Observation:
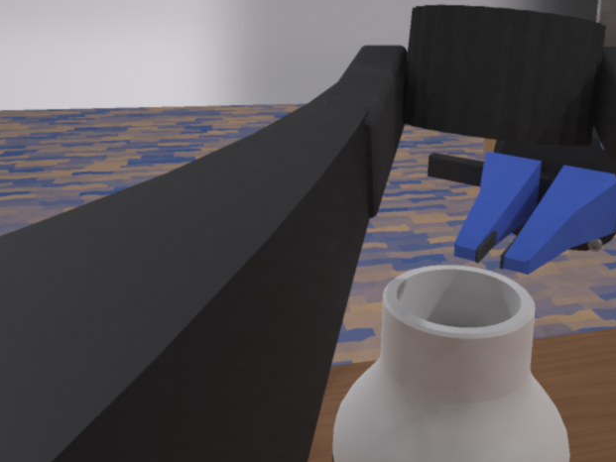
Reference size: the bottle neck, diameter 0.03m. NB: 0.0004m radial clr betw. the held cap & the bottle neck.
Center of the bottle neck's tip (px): (458, 295)
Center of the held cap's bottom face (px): (493, 131)
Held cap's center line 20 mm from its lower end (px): (506, 24)
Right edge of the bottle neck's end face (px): (531, 302)
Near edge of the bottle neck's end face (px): (454, 333)
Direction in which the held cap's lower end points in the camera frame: [-0.11, 0.99, 0.06]
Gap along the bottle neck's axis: 33.9 mm
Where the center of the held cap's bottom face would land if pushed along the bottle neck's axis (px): (482, 299)
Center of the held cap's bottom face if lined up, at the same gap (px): (468, 129)

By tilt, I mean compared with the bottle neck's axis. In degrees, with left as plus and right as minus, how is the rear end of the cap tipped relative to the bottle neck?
-2.9°

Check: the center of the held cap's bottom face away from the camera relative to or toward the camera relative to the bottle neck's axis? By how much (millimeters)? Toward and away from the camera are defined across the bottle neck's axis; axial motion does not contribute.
Toward, 0.7 mm

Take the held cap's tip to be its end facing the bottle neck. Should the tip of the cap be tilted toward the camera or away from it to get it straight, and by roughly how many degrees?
Away from the camera, 9.1°
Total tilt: 9.6°
